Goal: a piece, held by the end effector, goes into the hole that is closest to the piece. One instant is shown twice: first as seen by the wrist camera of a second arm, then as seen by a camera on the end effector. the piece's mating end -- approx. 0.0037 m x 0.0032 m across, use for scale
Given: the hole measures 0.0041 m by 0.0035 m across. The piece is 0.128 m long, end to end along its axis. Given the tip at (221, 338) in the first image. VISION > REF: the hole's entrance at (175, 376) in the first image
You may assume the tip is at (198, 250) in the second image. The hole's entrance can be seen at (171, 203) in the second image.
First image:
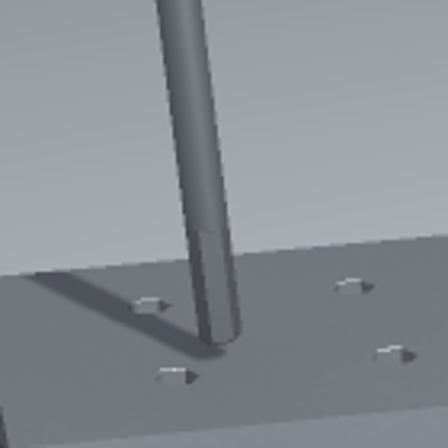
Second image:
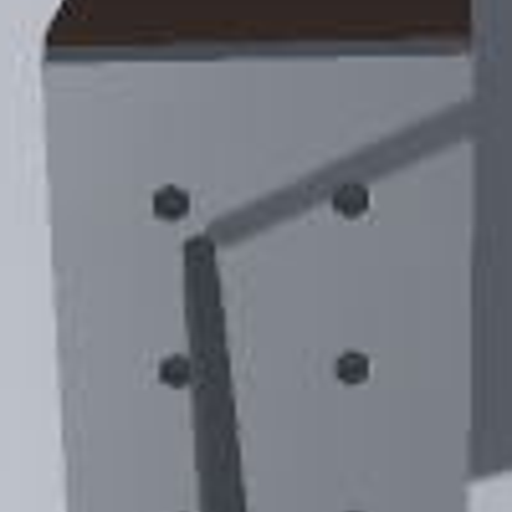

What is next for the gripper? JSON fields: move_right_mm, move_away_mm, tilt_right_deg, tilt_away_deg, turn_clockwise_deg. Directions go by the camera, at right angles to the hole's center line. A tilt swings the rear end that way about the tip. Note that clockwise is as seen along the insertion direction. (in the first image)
{"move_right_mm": -3.9, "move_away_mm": -3.1, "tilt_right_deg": 4, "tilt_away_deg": -2, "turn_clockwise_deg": 0}
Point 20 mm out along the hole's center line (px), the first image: (163, 145)
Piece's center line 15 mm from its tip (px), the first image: (199, 166)
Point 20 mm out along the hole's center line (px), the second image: (166, 279)
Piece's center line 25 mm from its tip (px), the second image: (206, 334)
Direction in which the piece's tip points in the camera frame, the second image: [-0.05, -0.33, 0.94]
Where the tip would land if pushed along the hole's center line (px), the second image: (198, 243)
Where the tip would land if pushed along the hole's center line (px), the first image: (222, 361)

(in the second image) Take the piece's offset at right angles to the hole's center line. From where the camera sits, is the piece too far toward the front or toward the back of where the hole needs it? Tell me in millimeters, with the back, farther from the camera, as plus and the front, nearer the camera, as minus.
+4 mm

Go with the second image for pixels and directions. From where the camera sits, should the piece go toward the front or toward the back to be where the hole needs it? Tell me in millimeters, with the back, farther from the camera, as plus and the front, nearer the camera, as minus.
-4 mm
